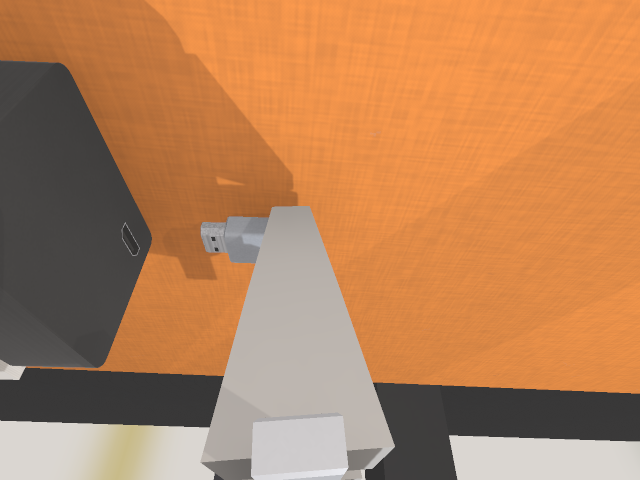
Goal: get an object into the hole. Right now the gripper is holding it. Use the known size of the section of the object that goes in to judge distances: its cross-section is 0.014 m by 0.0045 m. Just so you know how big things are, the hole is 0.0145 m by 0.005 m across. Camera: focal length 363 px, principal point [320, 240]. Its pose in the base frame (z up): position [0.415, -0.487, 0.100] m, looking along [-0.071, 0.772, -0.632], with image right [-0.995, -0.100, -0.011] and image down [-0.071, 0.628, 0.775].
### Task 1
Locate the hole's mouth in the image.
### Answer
[130, 241]

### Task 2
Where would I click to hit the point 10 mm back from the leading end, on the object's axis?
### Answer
[231, 240]

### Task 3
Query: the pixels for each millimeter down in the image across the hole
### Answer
2.7

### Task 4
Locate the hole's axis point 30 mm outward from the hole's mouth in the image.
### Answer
[211, 244]

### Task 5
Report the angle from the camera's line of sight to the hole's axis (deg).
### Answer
64

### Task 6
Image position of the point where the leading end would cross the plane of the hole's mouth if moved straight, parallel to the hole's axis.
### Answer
[127, 236]

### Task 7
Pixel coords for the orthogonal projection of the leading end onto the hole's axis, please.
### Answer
[205, 244]

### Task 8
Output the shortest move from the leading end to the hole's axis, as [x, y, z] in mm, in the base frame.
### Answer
[-0.2, 2.6, 0.2]

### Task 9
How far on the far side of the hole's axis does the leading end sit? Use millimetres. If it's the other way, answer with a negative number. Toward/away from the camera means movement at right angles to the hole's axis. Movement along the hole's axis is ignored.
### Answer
-2.0

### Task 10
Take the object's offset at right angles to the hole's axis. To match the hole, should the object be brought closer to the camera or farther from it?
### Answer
Farther

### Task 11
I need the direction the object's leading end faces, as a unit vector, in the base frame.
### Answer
[1.00, 0.06, 0.00]

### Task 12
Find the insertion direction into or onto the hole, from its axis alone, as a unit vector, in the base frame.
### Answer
[1.00, 0.06, 0.00]

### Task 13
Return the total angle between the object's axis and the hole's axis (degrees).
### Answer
0
